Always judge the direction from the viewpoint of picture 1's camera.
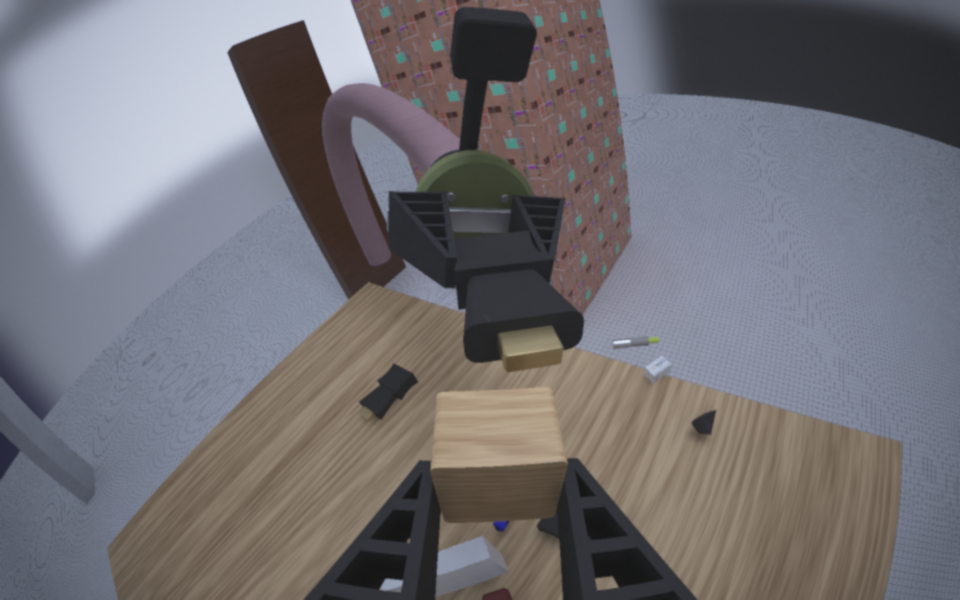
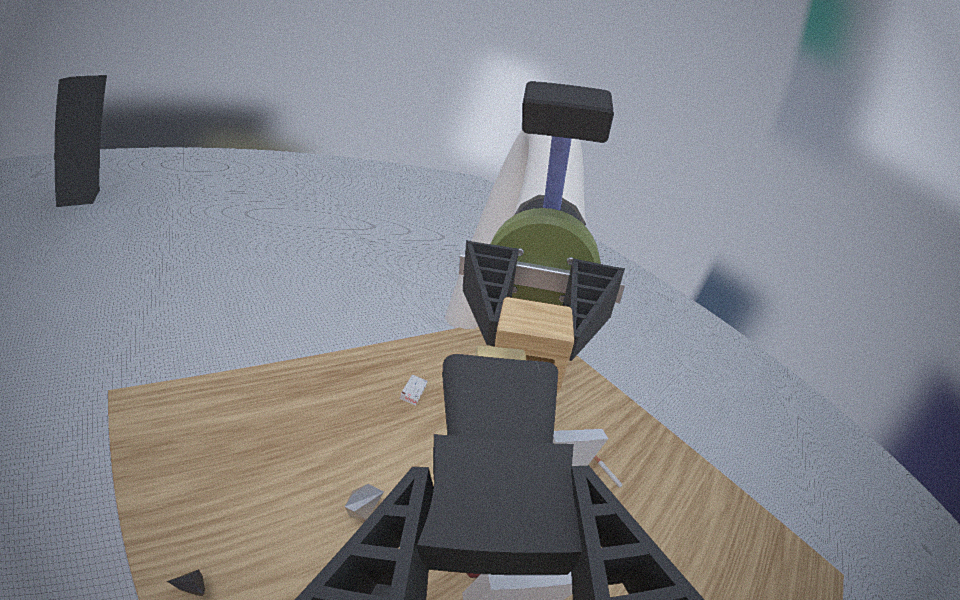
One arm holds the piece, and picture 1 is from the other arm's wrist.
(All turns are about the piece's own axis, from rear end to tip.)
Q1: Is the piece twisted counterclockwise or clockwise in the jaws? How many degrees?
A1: Counterclockwise, 8°

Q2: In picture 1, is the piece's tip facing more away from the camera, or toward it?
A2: Toward
